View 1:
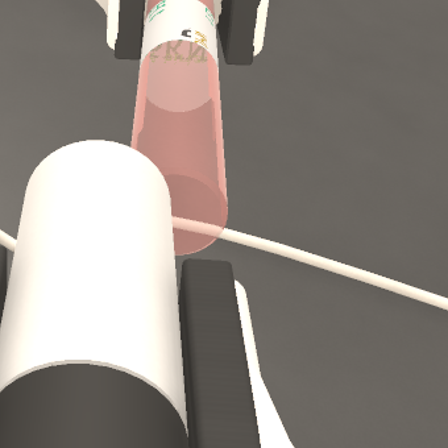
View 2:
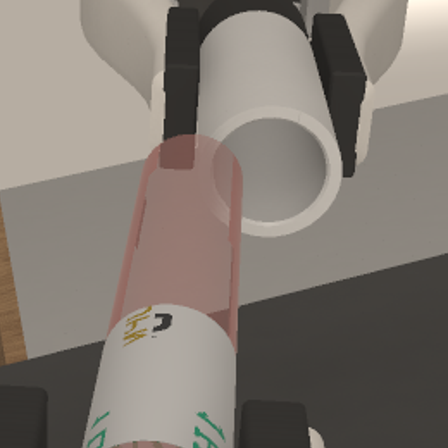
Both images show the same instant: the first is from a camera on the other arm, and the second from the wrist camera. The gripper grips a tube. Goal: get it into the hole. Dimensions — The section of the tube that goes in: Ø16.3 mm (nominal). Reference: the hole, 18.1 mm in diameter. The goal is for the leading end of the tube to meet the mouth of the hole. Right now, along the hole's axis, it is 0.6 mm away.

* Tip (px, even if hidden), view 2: [192, 178]
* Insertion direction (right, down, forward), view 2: [0.07, -0.46, 0.88]
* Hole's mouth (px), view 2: [269, 173]
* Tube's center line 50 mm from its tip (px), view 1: [178, 86]
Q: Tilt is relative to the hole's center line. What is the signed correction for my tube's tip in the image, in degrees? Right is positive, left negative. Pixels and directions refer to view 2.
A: -3°
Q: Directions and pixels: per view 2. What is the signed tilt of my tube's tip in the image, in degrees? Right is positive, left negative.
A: 3°
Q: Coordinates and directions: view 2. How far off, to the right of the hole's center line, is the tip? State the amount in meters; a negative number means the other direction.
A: -0.0124
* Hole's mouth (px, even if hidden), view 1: [97, 204]
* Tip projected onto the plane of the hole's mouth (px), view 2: [192, 177]
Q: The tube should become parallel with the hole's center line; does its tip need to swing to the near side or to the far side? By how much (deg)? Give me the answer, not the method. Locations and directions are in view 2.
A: 0°
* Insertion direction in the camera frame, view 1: [-0.11, 0.45, -0.89]
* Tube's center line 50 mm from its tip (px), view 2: [171, 340]
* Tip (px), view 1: [175, 215]
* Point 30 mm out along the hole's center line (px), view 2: [282, 260]
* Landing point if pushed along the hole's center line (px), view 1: [175, 217]
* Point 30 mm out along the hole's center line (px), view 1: [101, 120]
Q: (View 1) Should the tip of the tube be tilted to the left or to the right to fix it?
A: The tip should be tilted to the right.
